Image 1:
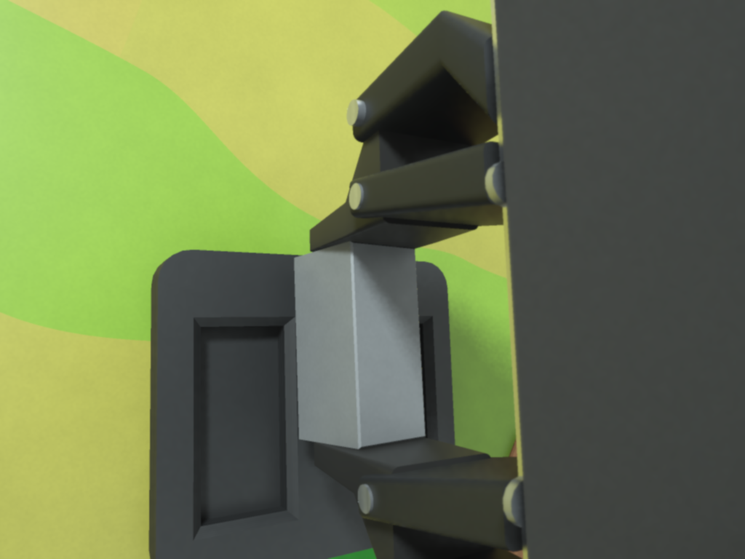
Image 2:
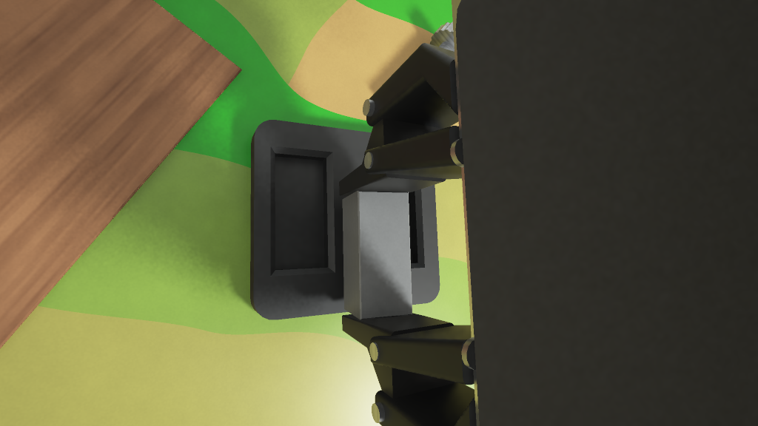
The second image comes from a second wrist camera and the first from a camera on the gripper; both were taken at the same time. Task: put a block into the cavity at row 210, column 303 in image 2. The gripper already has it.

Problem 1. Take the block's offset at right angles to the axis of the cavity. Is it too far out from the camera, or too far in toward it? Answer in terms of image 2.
Too far out from the camera, 19.1 mm.

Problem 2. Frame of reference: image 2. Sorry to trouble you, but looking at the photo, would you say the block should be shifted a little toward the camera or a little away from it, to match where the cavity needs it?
toward

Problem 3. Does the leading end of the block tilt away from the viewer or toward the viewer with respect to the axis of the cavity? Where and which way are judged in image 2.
Away

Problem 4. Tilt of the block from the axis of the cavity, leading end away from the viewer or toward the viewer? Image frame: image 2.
Away

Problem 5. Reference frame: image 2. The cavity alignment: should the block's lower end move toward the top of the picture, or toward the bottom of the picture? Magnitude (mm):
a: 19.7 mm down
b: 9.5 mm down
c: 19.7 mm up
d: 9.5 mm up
c

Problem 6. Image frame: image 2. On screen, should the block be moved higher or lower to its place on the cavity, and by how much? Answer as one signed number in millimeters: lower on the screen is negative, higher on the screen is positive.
+19.7 mm
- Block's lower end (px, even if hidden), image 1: (328, 345)
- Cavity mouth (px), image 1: (399, 406)
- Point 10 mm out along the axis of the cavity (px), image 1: (422, 409)
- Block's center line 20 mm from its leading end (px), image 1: (382, 342)
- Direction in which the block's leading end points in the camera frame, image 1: [-0.62, 0.13, 0.77]
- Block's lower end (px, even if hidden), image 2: (365, 252)
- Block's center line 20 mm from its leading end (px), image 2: (383, 253)
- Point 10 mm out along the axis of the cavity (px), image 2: (311, 207)
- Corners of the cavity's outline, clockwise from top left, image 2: (276, 151), (328, 156), (330, 267), (276, 270)
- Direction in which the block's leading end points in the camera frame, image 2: [-0.32, 0.09, 0.94]
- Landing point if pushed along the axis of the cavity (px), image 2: (360, 252)
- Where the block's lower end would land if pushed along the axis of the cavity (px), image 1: (319, 345)
